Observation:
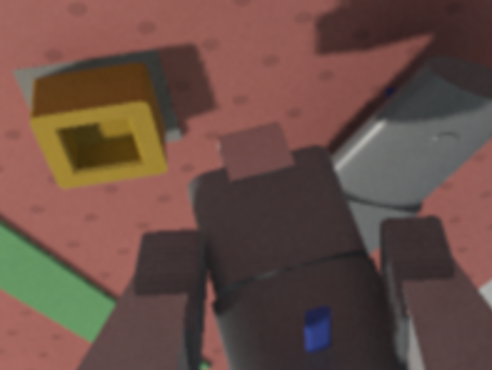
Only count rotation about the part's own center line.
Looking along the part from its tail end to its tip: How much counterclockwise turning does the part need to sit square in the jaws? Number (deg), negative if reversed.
0
